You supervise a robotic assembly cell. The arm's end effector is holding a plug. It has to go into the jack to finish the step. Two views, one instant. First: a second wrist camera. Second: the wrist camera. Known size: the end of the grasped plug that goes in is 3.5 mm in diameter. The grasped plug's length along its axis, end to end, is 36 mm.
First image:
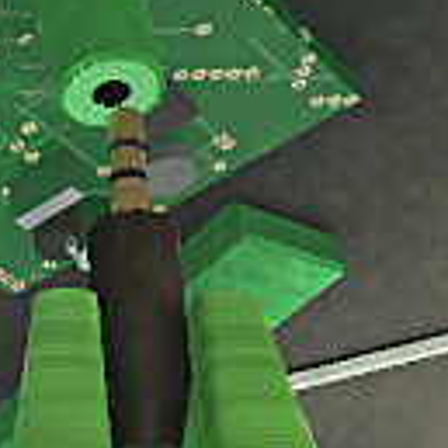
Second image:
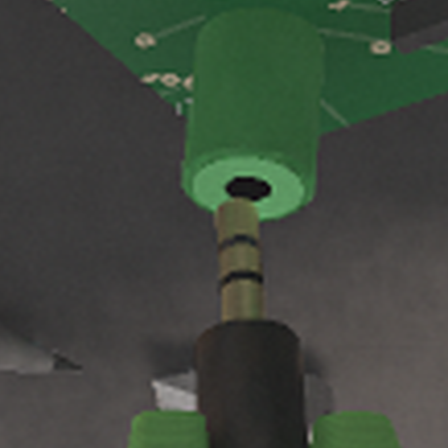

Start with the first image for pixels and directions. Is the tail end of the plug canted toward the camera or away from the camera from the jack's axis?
Away
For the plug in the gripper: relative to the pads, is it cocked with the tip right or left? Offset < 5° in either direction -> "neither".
neither
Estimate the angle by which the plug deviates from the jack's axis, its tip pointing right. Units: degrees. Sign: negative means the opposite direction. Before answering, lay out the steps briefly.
Tip at x=123, y=113
30 mm back along its center line: x=143, y=390
If it were straight, that would be at x=189, y=374
The difference has a component of 48.1 px left
At about 11.71 px/mm, that's 48.1 / 11.71 = 4.1 mm
Its tail end leans asin(4.1 / 30) = 8° that way, so its tip points right
=> +8
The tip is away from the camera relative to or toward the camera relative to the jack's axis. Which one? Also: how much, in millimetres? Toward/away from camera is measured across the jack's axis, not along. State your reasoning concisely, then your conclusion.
The first image: tip at x=123, y=113, jack at x=111, y=93
The second image: tip at x=236, y=206, jack at x=247, y=188
Let g be the gap along the axis, d the offset away from the first image's camera, and s the offset to the right in the first image
s ≈ 0.7 mm
In the first image it looks 2.1 mm out along the axis: 0.76 g + 0.65 d = 2.1
In the second image it looks 1.6 mm out along the axis: 0.83 g - 0.54 d + 0.1 s = 1.6
Solving: g = 2.2 mm, d = 0.6 mm
=> 0.6 mm away
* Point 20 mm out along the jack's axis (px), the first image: x=151, y=256
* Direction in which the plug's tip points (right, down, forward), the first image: [0.01, -0.83, 0.55]
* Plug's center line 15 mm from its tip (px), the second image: x=247, y=357
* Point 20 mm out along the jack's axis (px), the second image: x=230, y=398
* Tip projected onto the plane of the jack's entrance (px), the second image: x=238, y=184
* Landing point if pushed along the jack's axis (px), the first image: x=119, y=96
